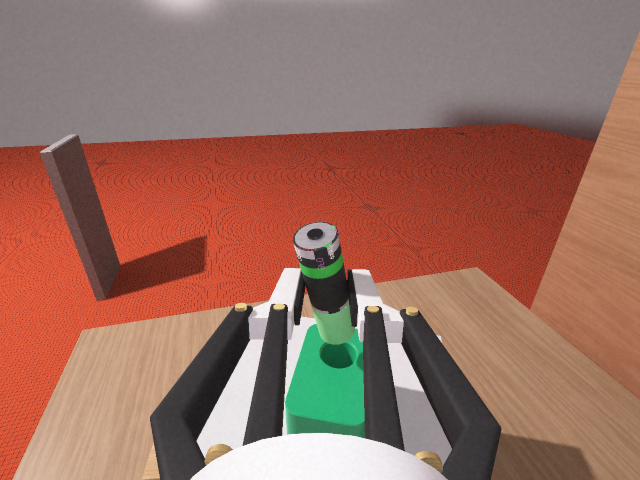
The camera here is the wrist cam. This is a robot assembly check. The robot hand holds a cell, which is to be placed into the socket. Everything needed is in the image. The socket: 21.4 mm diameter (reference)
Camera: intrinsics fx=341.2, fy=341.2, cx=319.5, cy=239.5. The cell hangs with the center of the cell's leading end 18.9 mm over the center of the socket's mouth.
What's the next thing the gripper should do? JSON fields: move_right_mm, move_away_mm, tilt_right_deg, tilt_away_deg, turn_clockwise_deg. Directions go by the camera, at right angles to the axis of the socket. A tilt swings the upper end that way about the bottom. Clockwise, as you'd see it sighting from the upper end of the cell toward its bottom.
{"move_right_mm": 1.8, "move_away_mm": 0.1, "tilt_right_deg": 10, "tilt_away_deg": 11, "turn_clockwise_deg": 0}
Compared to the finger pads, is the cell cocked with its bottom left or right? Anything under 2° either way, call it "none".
right
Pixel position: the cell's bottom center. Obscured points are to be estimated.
(337, 329)
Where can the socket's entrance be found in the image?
(338, 352)
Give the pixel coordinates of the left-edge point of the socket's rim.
(321, 351)
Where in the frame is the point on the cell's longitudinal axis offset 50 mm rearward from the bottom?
(322, 267)
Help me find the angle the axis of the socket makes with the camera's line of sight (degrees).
43°
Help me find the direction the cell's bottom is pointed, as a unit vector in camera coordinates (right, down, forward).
[0.17, 0.77, 0.62]
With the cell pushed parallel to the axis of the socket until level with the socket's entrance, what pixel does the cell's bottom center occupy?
(335, 352)
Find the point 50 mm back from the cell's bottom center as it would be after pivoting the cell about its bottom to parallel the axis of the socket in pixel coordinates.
(340, 255)
